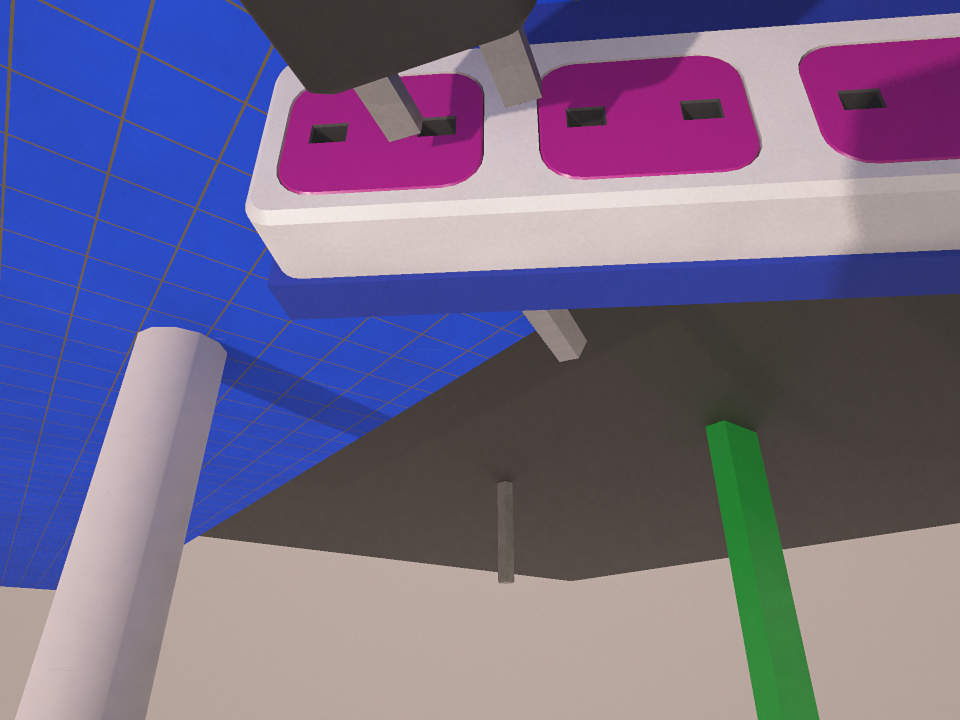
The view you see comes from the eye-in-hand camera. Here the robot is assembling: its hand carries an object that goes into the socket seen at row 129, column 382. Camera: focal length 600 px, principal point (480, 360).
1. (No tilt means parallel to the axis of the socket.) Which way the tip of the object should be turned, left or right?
It should be turned to the left.
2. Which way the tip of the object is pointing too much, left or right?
It points too much to the right.
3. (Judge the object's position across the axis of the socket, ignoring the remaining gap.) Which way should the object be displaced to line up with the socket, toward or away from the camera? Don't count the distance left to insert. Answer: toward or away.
away
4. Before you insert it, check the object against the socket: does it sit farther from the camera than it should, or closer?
Closer
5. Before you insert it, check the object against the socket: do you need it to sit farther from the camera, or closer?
Farther
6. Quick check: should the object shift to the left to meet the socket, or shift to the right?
It should shift to the left.
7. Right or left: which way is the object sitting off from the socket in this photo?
right
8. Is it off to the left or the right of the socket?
right
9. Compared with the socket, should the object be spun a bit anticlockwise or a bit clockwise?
anticlockwise
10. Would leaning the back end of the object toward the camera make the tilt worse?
No
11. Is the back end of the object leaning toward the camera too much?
No
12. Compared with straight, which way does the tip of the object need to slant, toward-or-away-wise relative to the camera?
Away from the camera
